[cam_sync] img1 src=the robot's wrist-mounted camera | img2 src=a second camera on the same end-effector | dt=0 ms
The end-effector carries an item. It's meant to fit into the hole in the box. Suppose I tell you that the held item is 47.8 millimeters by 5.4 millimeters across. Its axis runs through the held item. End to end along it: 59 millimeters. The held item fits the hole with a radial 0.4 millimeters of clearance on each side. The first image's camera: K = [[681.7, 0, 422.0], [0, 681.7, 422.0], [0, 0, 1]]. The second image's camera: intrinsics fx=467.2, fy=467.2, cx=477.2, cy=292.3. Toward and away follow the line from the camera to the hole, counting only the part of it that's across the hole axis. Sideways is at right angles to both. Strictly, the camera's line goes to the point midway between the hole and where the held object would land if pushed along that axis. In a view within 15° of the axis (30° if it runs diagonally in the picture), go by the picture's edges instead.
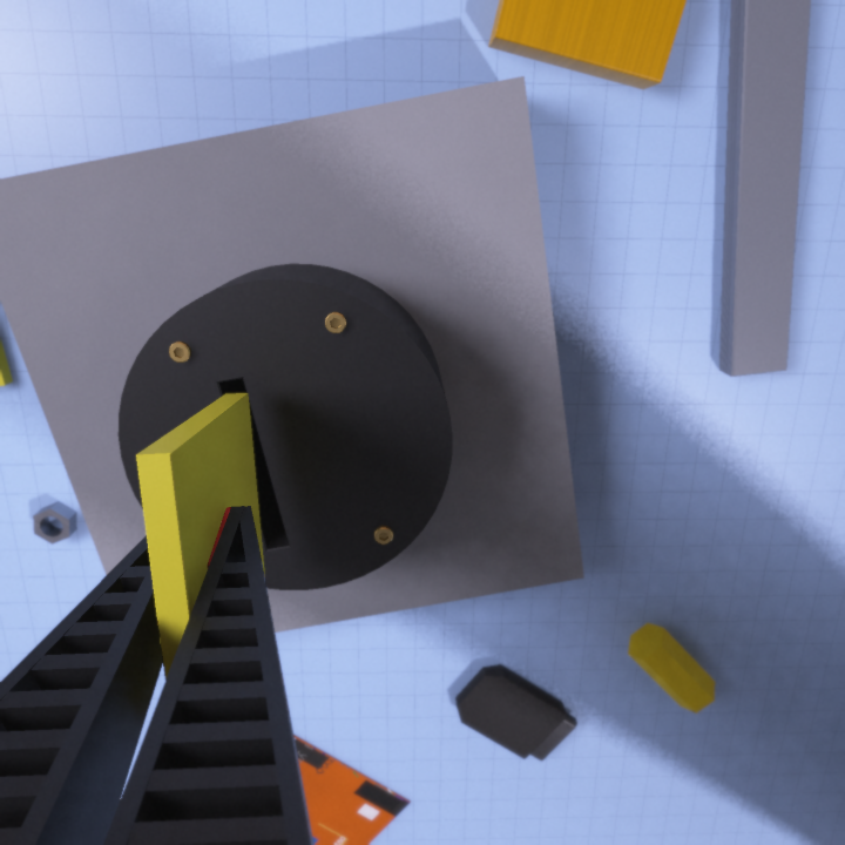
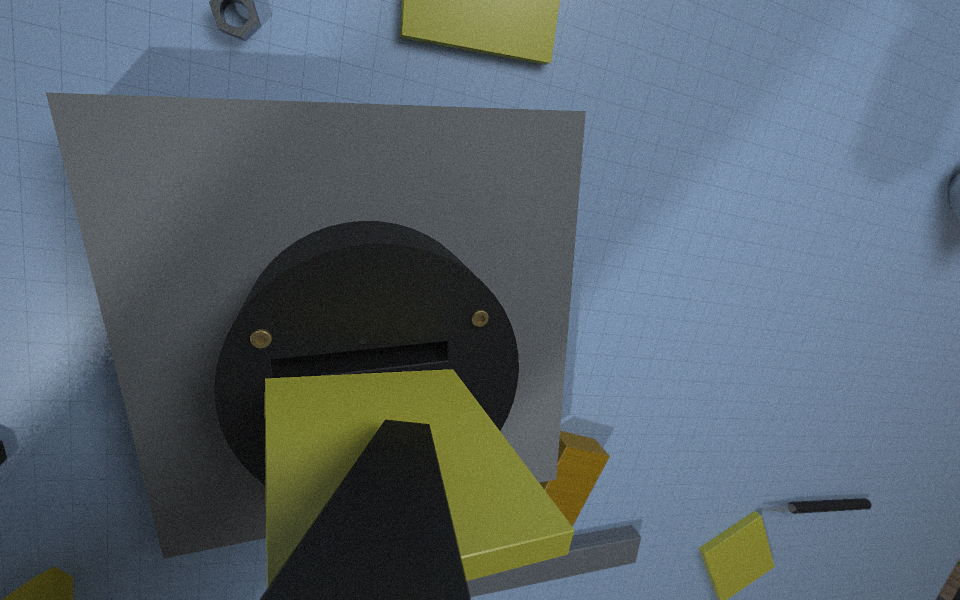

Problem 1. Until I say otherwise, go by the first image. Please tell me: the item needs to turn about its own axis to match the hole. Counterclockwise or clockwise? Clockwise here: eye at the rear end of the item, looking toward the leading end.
counterclockwise
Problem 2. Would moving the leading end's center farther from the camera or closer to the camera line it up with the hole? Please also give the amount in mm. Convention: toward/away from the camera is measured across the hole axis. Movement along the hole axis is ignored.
0 mm
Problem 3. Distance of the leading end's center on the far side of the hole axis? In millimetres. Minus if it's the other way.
0
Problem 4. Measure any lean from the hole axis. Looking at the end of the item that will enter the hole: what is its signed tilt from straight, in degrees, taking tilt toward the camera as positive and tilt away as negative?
-7°
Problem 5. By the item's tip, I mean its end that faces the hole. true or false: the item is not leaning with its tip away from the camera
false
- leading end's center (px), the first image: (246, 488)
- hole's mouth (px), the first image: (255, 468)
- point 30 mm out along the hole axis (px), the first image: (228, 520)
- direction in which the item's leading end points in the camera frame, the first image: [-0.05, -0.20, 0.98]
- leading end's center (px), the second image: (365, 382)
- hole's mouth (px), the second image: (364, 360)
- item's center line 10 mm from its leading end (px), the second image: (373, 402)
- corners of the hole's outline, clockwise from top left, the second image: (270, 360), (447, 341), (447, 360), (273, 381)
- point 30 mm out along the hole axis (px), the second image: (372, 418)
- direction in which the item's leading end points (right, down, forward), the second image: [-0.40, -0.32, 0.86]
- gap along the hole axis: 13 mm
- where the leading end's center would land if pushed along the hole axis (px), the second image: (363, 361)
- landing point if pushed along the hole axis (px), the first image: (256, 469)
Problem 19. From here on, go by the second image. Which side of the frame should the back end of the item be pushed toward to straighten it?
Left
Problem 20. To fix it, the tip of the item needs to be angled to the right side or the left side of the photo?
It needs to be angled to the right side.
